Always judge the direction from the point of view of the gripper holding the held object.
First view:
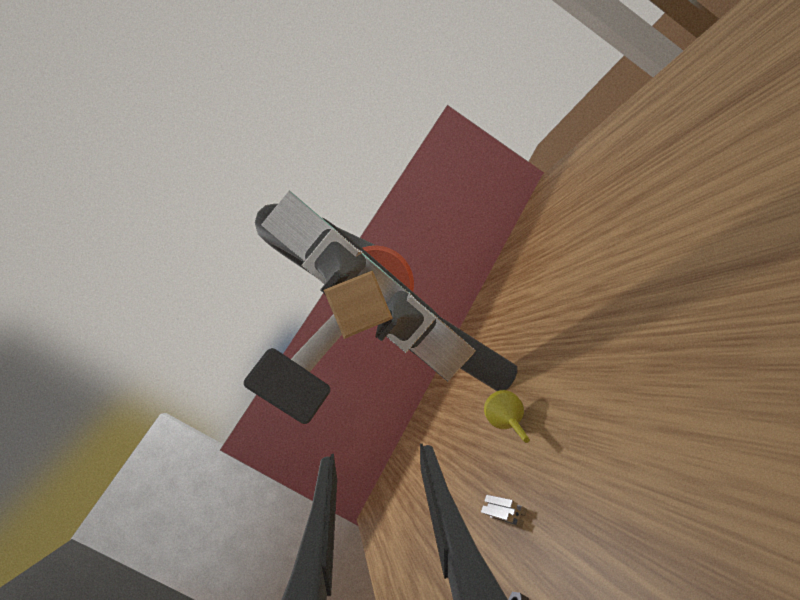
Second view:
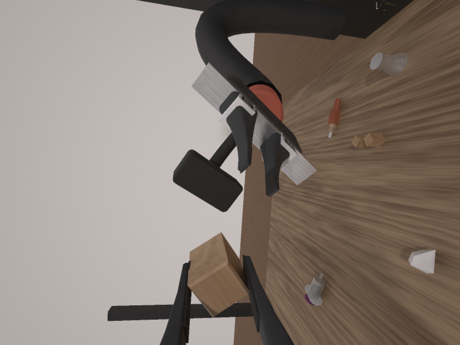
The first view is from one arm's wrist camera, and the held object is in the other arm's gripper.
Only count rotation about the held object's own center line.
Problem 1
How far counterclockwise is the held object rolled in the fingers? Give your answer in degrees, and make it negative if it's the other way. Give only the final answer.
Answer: 27
